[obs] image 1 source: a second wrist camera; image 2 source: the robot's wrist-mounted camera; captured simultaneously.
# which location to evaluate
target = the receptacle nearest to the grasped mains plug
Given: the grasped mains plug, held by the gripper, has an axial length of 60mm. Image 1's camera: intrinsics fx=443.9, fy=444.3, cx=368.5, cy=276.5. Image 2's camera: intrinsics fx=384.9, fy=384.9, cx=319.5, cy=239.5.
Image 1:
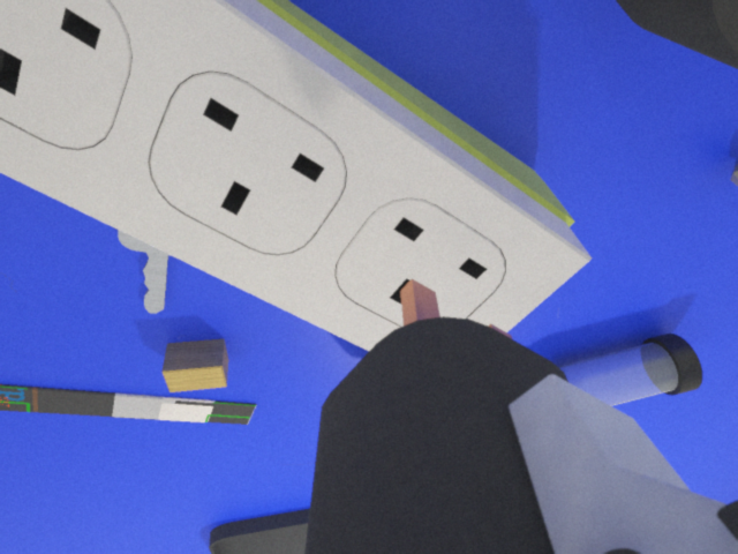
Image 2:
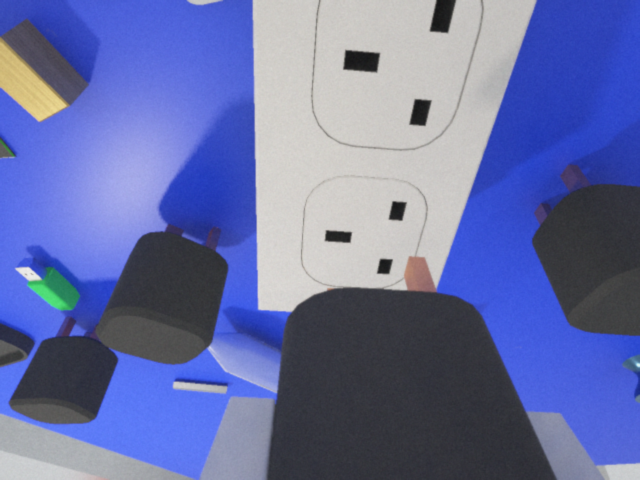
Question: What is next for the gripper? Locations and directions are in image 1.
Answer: It's lined up and straight, so push it straight in.
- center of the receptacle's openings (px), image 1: (420, 273)
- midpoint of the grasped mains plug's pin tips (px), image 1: (430, 338)
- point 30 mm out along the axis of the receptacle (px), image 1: (432, 351)
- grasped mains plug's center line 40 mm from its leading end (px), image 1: (457, 515)
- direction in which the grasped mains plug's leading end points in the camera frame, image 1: [0.01, -0.58, 0.81]
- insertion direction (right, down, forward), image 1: [0.01, -0.58, 0.81]
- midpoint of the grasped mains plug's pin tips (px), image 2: (369, 294)
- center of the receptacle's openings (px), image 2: (361, 238)
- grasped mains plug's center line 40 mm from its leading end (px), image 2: (391, 447)
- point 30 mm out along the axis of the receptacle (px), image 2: (371, 305)
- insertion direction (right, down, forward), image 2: [0.01, -0.58, 0.81]
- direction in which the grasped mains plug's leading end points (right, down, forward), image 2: [0.00, -0.58, 0.81]
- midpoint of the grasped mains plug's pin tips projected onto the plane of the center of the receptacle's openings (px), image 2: (361, 238)
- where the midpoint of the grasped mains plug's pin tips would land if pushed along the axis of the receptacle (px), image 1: (420, 274)
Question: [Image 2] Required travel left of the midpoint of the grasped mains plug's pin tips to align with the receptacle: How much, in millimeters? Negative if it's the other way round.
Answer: 0.0
